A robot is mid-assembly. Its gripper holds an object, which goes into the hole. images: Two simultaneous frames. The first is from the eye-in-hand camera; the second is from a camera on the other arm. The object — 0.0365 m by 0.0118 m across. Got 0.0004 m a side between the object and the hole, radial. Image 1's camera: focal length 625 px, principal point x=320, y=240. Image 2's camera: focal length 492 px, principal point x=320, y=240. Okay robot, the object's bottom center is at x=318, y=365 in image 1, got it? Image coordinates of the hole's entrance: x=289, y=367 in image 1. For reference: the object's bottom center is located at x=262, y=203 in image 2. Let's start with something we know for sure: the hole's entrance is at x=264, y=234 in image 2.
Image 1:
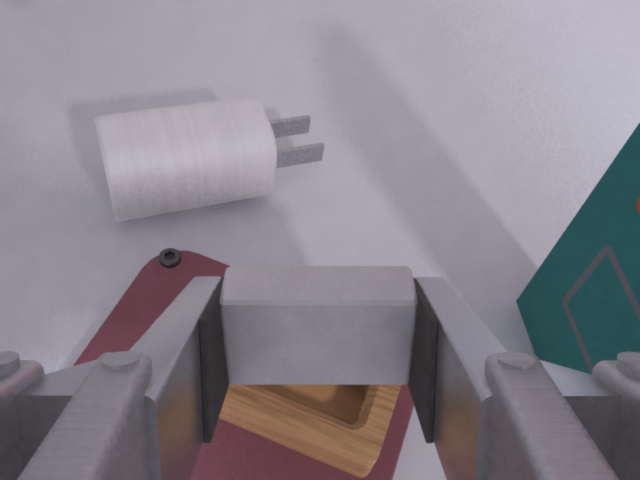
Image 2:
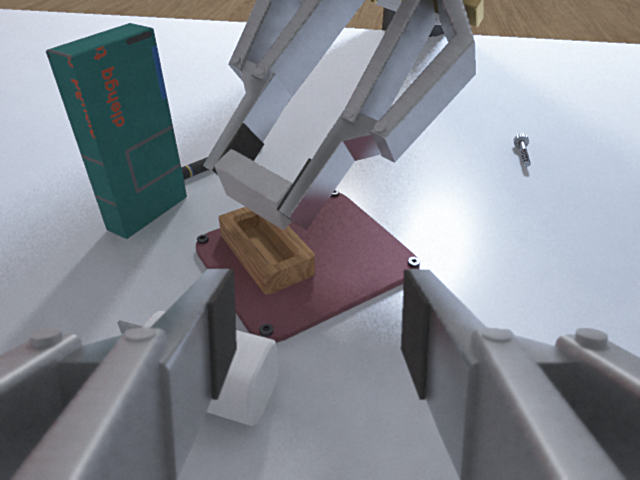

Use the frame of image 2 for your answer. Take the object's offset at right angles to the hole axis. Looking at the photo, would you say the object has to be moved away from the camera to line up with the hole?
No
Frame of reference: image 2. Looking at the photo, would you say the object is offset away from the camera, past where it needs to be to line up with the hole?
Yes
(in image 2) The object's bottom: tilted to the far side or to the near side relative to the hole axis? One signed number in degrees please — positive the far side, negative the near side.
18
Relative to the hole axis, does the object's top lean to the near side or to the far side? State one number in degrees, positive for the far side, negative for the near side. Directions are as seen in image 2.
-18
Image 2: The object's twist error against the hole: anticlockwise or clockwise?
The twist error is anticlockwise.
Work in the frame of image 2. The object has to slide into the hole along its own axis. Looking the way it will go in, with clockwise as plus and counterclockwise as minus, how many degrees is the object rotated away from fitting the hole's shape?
-20°
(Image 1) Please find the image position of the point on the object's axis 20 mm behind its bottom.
x=318, y=290
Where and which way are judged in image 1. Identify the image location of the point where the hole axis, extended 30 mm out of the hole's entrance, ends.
x=302, y=296
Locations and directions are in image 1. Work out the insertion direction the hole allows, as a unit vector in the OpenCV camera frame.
[-0.12, 0.61, 0.78]
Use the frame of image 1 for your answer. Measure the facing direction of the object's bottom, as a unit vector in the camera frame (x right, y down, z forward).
[0.00, 0.83, 0.56]
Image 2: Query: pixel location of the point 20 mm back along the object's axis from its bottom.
x=253, y=176
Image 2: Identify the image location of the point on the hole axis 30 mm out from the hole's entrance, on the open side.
x=259, y=180
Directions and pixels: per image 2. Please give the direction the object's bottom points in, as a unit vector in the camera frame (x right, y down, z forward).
[0.09, 0.53, 0.84]
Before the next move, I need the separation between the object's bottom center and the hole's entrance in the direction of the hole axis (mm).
12.4 mm
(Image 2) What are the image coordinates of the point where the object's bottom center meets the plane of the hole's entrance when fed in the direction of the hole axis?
x=263, y=225
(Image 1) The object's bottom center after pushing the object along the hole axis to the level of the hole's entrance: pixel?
x=311, y=390
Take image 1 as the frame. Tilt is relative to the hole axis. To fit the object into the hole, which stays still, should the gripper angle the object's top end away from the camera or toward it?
Angle the top end 17 degrees toward the camera.
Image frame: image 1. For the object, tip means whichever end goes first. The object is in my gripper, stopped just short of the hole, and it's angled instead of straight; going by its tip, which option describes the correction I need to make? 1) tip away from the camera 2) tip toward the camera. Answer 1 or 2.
1
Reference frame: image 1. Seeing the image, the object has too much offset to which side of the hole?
The right
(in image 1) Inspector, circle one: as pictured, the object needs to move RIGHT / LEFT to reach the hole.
Left
